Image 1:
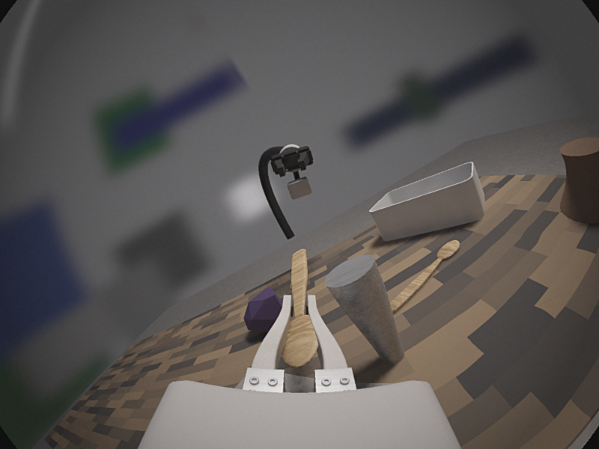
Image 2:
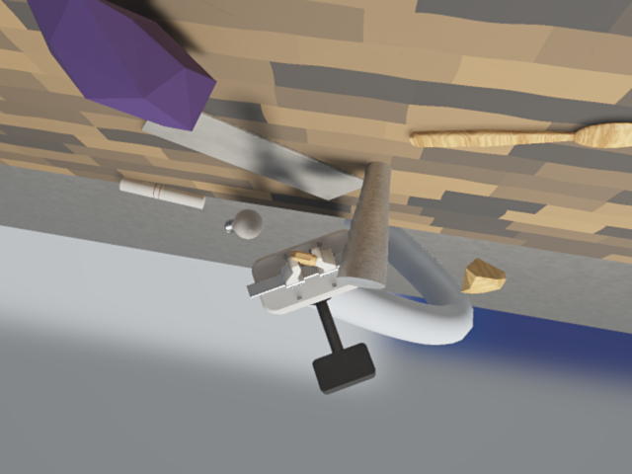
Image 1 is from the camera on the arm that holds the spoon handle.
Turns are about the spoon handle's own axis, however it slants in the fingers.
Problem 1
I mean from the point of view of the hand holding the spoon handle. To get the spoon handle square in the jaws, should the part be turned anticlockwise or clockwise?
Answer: clockwise
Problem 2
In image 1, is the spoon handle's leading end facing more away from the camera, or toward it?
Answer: away
